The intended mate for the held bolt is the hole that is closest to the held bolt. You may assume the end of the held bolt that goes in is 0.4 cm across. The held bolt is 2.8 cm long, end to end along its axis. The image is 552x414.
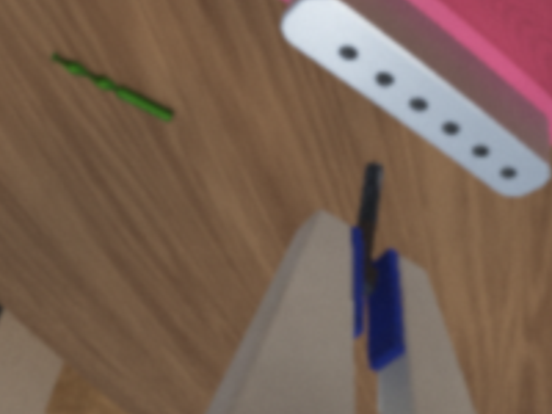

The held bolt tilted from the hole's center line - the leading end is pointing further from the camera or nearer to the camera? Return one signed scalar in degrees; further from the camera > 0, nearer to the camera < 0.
-1
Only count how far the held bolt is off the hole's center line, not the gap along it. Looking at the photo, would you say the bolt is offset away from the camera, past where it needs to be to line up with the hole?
Yes
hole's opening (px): x=384, y=79
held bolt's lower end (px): x=374, y=167
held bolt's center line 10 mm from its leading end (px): x=369, y=207
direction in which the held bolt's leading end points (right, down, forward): [0.15, -0.78, 0.61]
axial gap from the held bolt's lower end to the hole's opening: 24 mm
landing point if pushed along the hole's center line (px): x=390, y=87
